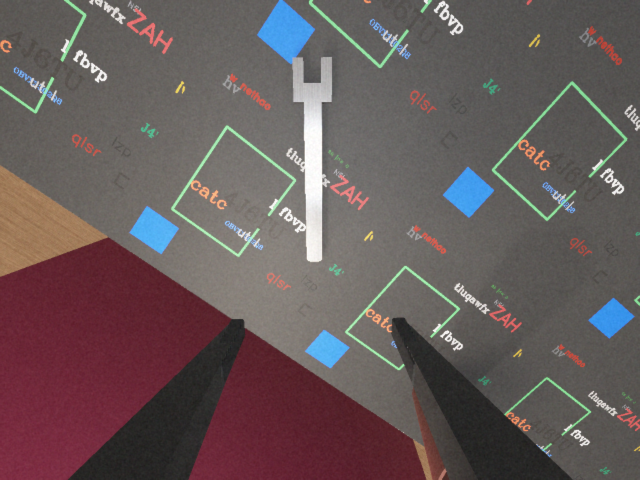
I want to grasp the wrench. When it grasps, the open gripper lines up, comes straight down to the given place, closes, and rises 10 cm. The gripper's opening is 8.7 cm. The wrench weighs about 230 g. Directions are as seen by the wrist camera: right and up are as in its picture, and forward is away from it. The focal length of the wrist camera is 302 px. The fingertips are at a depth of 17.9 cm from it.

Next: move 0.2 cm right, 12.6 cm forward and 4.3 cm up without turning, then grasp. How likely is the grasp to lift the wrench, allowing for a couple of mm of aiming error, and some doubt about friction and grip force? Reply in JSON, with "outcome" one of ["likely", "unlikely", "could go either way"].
{"outcome": "could go either way"}

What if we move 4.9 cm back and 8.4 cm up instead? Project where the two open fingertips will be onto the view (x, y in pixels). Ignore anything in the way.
(216, 164) and (418, 163)

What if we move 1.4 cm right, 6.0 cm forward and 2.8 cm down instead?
(281, 340) and (391, 339)
